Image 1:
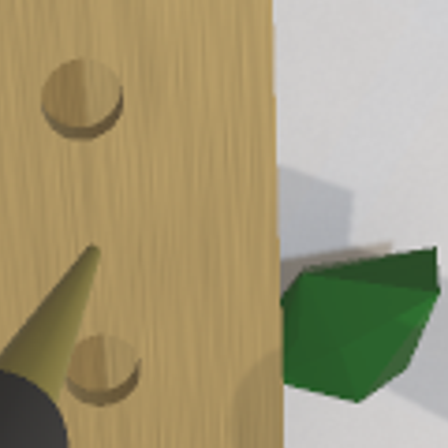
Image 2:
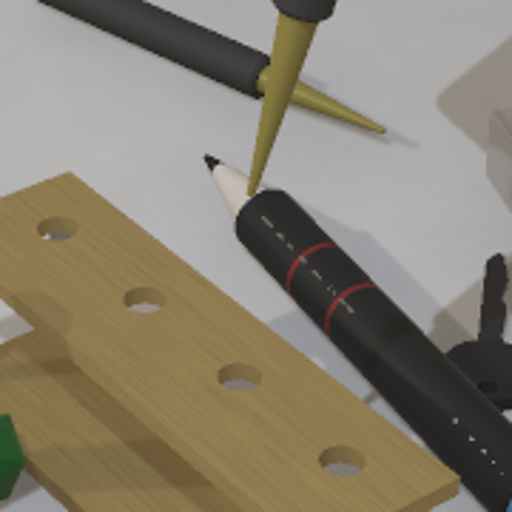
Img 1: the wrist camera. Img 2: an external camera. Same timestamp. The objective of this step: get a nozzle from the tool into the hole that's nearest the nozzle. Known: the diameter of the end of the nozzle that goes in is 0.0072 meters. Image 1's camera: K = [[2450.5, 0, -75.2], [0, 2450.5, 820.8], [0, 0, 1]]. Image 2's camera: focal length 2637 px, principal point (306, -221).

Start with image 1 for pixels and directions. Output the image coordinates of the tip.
(92, 253)

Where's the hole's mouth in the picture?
(82, 100)

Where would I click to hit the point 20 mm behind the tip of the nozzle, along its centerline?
(42, 348)

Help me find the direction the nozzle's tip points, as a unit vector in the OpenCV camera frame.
[0.25, -0.56, 0.79]

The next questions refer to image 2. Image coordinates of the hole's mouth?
(239, 376)

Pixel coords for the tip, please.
(250, 194)

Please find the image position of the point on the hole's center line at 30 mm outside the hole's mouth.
(244, 236)

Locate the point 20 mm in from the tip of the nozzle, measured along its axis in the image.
(278, 90)

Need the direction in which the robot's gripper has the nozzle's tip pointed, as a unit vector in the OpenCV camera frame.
[-0.25, 0.93, 0.27]

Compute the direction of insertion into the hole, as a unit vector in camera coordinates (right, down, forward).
[-0.04, 0.91, 0.41]

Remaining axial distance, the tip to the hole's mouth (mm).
38.0 mm

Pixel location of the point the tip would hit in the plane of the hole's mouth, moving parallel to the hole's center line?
(243, 374)

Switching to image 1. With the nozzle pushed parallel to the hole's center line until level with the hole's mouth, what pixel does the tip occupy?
(71, 103)

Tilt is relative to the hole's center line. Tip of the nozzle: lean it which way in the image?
Left

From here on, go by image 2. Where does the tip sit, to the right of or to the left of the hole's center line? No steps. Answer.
right

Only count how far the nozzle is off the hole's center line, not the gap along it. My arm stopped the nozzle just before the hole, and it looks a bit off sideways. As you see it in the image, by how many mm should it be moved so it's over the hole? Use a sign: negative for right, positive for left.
+0.8 mm

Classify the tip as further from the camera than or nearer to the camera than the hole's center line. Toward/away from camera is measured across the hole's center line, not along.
further

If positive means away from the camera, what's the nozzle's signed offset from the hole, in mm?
+0.8 mm
